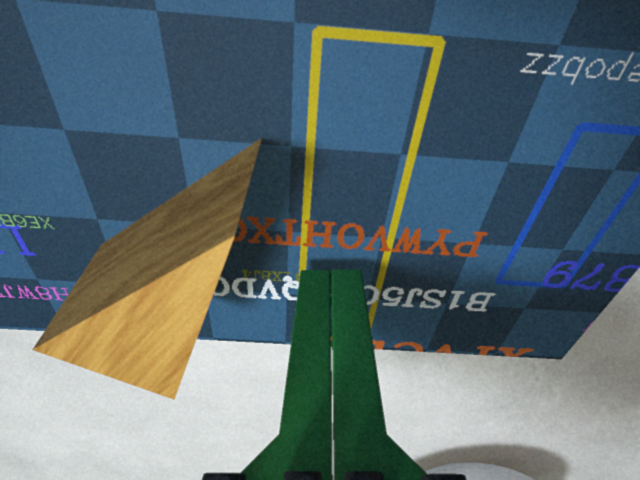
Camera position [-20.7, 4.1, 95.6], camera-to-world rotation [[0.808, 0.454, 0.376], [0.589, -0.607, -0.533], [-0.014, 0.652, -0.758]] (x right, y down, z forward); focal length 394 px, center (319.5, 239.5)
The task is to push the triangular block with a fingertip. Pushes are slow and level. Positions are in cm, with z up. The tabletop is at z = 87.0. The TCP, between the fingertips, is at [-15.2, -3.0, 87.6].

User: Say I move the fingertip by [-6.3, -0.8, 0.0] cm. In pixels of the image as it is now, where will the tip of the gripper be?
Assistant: [112, 207]

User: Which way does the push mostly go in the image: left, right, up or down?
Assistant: left

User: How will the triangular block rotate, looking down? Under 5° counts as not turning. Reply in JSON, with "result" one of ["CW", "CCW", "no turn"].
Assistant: {"result": "CCW"}

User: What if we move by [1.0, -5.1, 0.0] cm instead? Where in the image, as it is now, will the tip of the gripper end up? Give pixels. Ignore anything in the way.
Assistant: [269, 373]

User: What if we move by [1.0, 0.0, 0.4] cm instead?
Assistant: [356, 314]
